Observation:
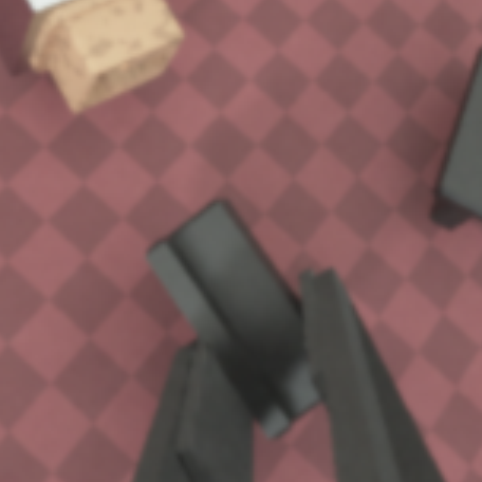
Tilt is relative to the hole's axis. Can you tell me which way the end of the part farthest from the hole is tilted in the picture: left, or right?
Right
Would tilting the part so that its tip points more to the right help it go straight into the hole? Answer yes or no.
yes
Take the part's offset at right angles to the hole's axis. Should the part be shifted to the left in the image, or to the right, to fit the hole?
It should be shifted to the right.
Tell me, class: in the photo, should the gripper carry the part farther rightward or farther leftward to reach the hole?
It should carry it farther rightward.
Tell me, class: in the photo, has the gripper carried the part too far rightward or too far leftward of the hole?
It has carried it too far leftward.
